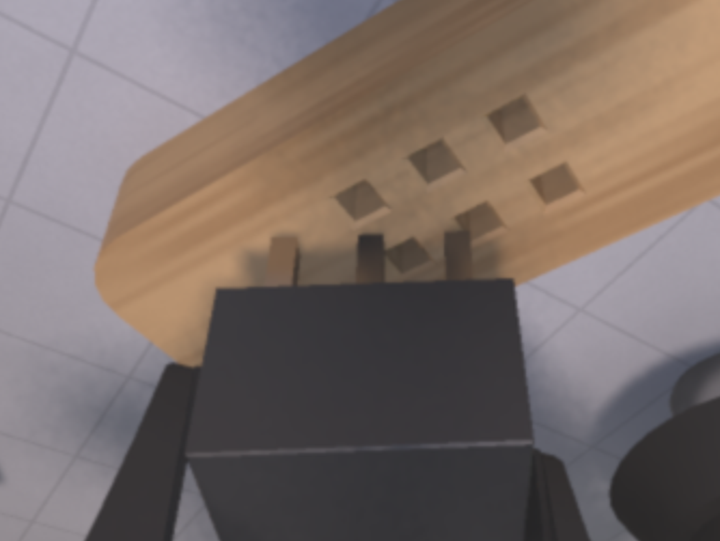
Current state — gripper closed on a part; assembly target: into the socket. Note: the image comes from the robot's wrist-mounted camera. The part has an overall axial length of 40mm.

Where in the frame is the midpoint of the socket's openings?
[457, 196]
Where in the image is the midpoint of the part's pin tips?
[374, 275]
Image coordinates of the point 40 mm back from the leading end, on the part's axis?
[369, 511]
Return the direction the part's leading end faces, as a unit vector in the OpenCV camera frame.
[-0.04, -0.75, 0.66]
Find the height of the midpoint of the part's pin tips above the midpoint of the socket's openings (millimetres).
1.8 mm
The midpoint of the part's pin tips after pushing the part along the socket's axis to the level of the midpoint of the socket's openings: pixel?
[374, 266]
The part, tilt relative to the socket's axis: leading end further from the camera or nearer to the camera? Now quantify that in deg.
0.0°
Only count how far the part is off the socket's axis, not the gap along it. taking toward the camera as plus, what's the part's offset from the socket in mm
-12.6 mm
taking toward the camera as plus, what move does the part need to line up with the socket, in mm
+12.6 mm
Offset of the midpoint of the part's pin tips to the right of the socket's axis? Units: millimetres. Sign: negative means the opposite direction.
-11.9
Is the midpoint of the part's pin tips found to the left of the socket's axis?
yes
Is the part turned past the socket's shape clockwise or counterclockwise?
clockwise
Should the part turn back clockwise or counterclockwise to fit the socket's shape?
counterclockwise
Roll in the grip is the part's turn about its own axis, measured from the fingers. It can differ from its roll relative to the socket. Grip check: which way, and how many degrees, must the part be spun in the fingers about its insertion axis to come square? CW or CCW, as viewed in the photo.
CW 25.1°
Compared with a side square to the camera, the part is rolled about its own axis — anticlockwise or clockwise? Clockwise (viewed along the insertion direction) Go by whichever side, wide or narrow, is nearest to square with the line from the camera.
anticlockwise
